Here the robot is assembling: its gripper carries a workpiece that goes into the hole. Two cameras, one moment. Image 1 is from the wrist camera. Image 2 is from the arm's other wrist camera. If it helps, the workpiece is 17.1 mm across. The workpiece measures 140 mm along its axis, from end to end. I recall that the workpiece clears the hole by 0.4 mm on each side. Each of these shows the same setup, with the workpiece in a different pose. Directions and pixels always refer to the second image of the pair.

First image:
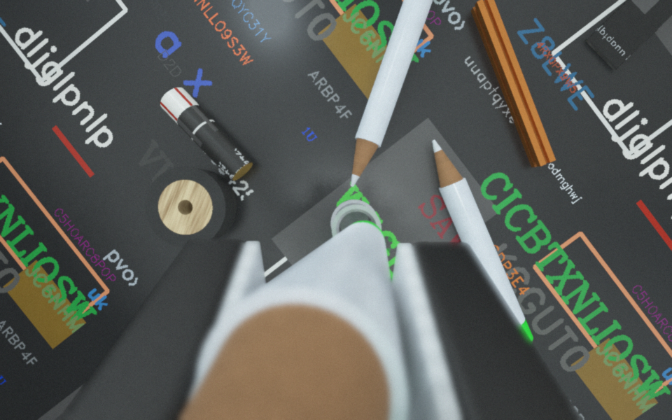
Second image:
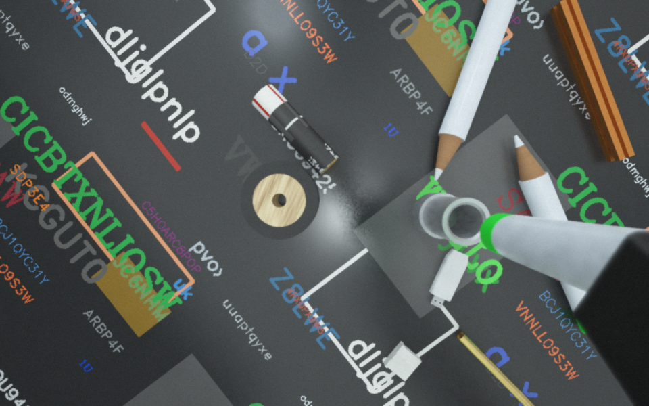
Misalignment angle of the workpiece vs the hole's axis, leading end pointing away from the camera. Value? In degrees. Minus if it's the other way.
6
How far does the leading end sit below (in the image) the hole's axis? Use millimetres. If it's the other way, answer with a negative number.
1
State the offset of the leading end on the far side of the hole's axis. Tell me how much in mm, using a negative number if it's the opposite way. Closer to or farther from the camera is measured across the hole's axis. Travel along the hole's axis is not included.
2
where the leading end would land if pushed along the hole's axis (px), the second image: [470, 225]
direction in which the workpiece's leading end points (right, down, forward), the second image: [0.13, -0.02, 0.99]

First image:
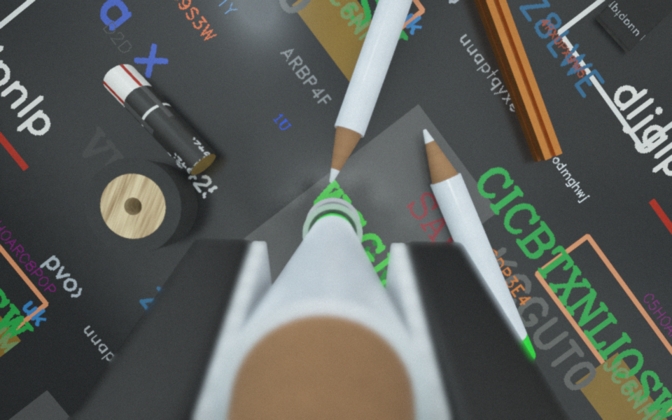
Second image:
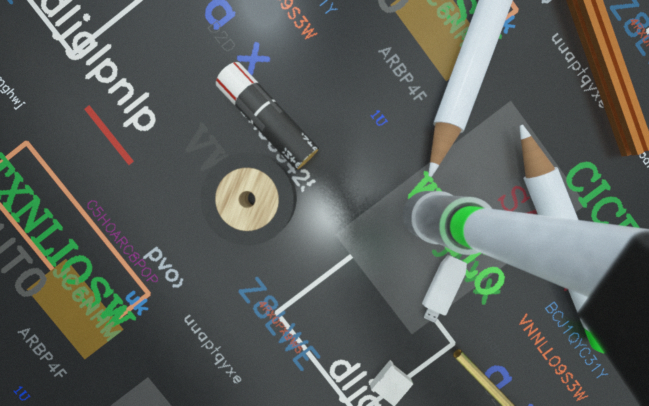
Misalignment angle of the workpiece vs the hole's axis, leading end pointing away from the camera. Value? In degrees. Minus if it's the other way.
0
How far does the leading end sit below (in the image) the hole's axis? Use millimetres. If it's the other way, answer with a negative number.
0
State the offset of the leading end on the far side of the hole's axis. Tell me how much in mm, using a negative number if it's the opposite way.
0
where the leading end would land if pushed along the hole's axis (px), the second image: [468, 225]
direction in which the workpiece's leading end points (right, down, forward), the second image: [0.00, -0.05, 1.00]

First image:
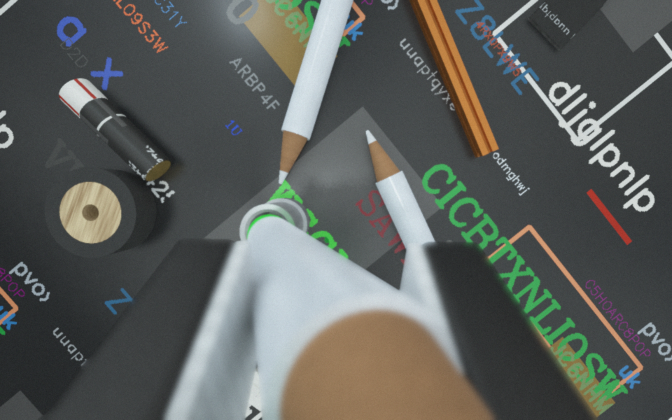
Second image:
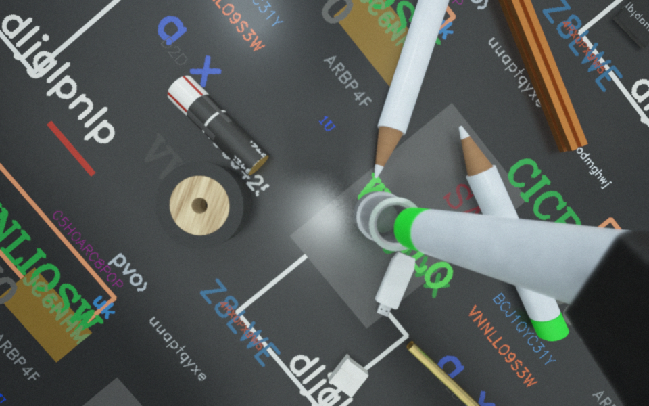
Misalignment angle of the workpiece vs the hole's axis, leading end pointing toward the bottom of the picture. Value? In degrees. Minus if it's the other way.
0
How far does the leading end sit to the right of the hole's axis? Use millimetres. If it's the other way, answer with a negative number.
3
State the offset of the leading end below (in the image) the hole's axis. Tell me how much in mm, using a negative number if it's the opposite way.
0
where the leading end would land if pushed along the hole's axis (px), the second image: [403, 223]
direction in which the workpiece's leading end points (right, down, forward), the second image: [-0.27, -0.04, 0.96]

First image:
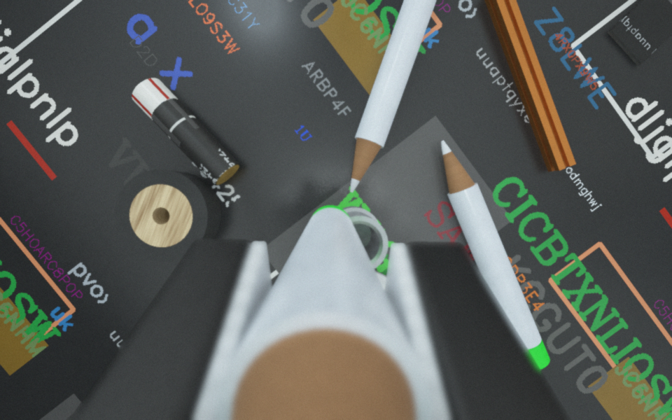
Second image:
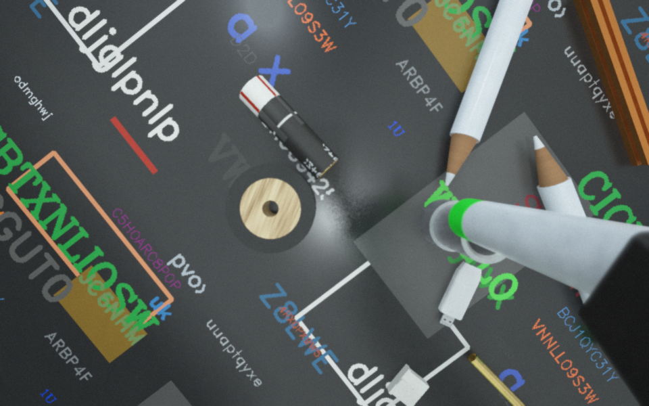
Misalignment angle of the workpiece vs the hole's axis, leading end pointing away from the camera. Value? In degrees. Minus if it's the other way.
-1
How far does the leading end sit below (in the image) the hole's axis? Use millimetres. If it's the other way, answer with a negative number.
-5
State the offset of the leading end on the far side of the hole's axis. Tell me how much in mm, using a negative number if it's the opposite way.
-14
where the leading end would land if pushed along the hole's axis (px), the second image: [461, 216]
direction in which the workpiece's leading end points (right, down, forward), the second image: [-0.01, -0.09, 1.00]

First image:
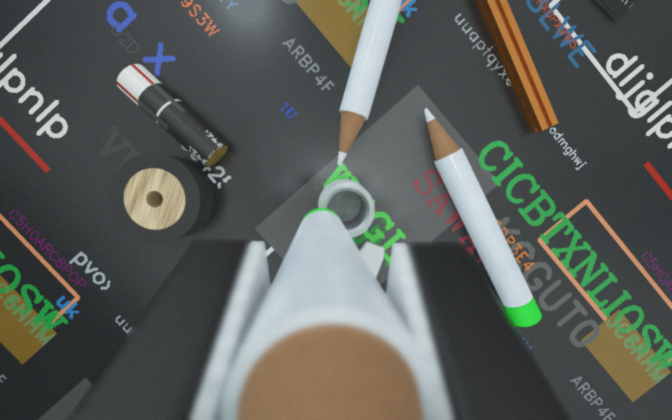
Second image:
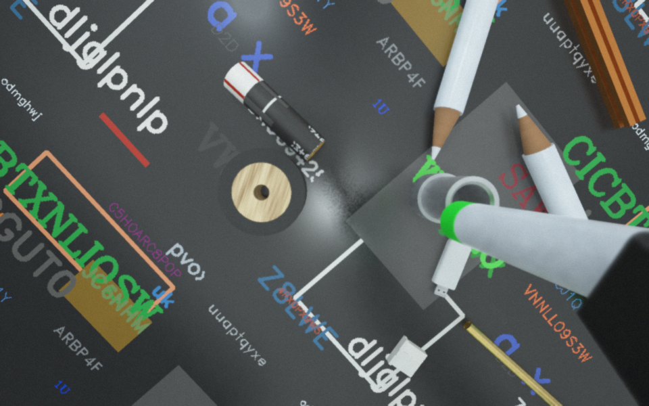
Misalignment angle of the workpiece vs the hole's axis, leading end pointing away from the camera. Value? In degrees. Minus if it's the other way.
-3
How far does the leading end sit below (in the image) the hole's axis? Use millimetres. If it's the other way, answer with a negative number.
9
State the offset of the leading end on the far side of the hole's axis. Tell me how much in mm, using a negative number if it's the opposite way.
-9
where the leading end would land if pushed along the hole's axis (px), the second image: [448, 217]
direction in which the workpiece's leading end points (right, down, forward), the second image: [-0.05, -0.08, 1.00]
